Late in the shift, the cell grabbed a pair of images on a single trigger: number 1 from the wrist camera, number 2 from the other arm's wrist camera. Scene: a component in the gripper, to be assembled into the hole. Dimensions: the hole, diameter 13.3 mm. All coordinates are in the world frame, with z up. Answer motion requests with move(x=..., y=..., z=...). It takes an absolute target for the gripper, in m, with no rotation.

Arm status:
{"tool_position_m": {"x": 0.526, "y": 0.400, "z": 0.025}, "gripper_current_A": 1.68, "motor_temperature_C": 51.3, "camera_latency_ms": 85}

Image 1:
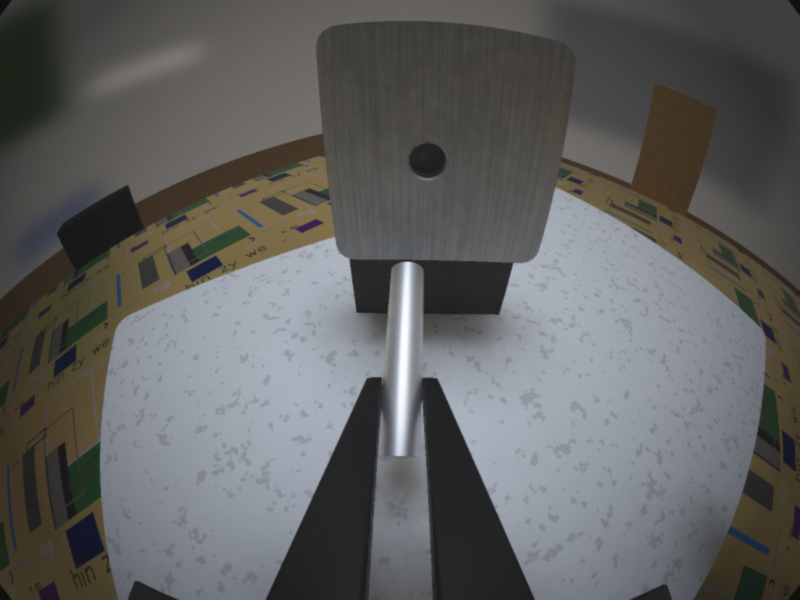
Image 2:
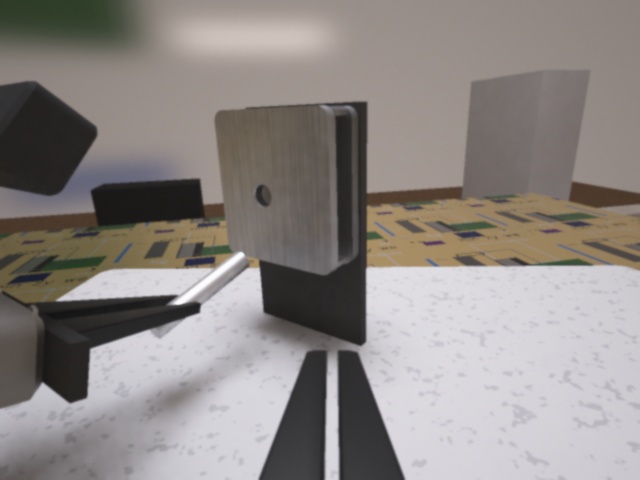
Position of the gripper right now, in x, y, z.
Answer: {"x": 0.526, "y": 0.400, "z": 0.025}
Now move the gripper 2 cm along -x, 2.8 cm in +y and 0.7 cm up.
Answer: move(x=0.506, y=0.428, z=0.032)
